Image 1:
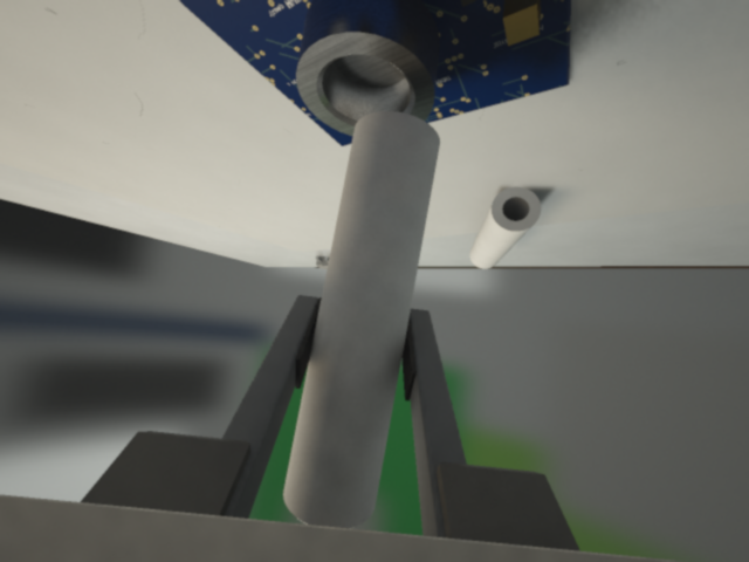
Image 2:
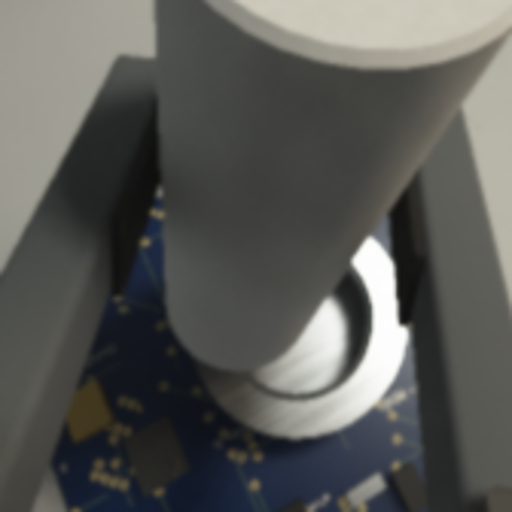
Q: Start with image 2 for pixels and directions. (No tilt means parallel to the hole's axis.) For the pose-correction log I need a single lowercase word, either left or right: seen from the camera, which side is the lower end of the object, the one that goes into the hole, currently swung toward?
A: left
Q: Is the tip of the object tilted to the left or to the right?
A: The tip is tilted to the left.
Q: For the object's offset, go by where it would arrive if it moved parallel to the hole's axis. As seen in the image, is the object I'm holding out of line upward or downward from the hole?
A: upward
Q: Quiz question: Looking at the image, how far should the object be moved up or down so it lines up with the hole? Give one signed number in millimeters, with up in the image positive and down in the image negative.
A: -2.0 mm
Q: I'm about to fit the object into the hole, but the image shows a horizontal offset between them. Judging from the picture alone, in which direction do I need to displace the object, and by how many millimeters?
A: Right, 10.2 mm.
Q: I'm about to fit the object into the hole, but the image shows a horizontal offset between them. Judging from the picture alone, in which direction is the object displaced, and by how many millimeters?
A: Left, 10.2 mm.
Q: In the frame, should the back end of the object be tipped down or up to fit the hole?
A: down
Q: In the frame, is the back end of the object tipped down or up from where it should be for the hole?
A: up
